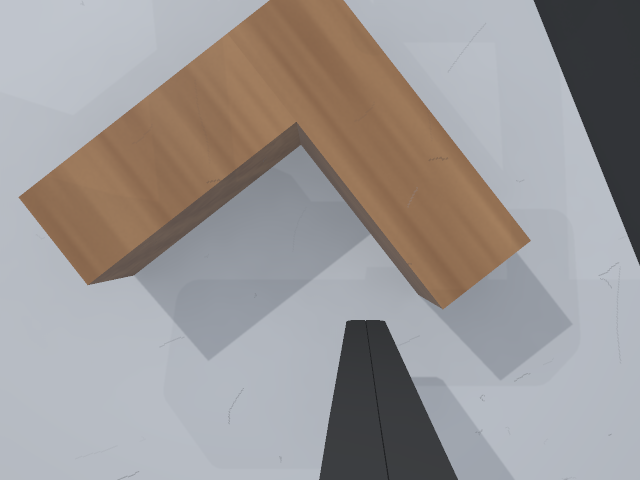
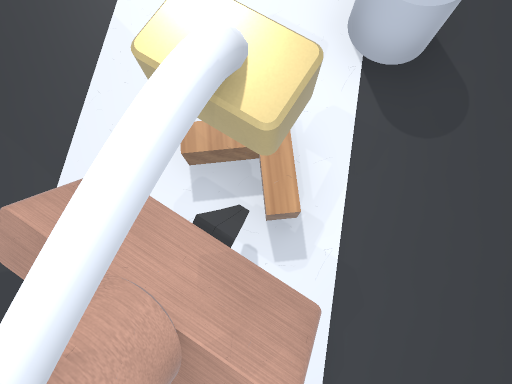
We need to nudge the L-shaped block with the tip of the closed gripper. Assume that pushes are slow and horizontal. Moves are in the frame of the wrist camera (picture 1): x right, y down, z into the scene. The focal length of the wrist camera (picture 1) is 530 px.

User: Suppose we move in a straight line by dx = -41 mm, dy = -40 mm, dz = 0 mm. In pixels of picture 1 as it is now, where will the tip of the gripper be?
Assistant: (175, 142)

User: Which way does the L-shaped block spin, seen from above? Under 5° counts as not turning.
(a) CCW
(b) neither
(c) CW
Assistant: c

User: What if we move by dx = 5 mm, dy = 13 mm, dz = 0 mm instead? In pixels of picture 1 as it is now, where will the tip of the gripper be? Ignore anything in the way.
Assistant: (386, 387)

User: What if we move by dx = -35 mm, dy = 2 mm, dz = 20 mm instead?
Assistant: (221, 320)

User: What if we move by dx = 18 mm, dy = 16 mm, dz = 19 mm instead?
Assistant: (428, 376)
